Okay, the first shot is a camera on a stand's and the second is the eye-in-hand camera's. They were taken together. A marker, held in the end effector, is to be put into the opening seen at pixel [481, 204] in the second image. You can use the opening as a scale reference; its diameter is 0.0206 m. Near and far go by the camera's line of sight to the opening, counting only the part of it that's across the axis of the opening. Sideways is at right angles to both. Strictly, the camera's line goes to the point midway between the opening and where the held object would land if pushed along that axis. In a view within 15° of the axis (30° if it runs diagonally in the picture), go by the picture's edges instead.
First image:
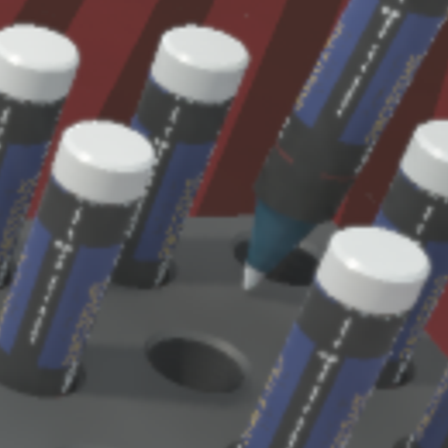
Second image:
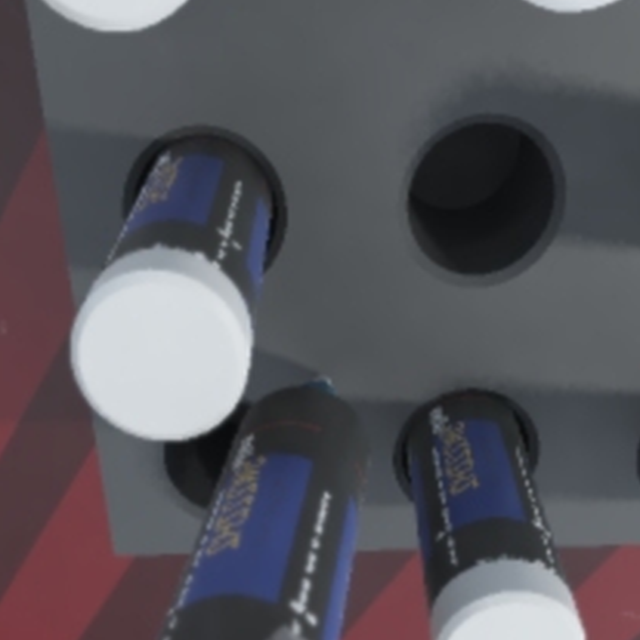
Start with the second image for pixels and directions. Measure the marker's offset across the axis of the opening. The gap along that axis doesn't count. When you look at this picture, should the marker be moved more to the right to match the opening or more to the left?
right
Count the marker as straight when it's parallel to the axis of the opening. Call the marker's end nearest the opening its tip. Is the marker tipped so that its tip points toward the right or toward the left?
Its tip points toward the right.
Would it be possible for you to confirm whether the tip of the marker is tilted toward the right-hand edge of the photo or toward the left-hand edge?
It is tilted toward the right-hand edge.
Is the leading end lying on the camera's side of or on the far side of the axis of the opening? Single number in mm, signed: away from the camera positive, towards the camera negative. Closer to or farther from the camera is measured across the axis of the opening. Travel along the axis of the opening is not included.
20.5
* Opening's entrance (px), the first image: (198, 360)
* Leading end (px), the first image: (247, 287)
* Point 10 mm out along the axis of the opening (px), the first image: (213, 323)
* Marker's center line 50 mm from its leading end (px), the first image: (353, 91)
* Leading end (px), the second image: (322, 381)
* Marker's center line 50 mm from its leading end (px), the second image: (274, 552)
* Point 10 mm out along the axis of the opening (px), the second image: (489, 225)
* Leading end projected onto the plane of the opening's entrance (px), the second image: (322, 376)
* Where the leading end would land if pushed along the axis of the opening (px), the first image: (244, 293)
